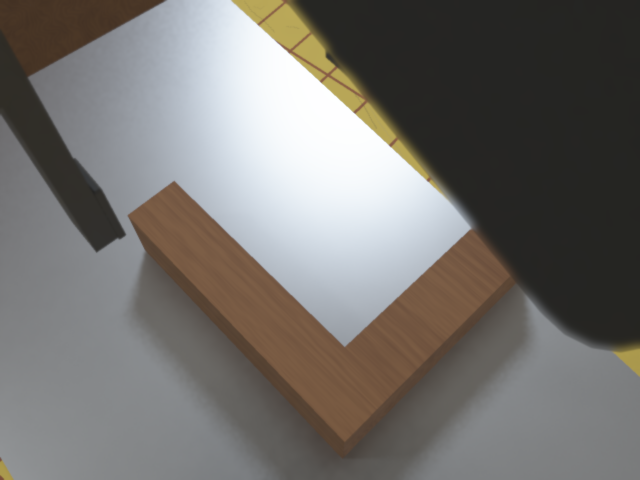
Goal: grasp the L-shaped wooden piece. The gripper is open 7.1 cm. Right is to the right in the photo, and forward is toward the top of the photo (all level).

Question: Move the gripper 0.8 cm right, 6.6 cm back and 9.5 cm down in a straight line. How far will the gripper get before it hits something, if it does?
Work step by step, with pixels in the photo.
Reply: Path of the gripper's tip: (233, 140) to (279, 475)
Height above the table: 13.7 cm to 4.2 cm
Nothing is in the way.
Answer: All the way
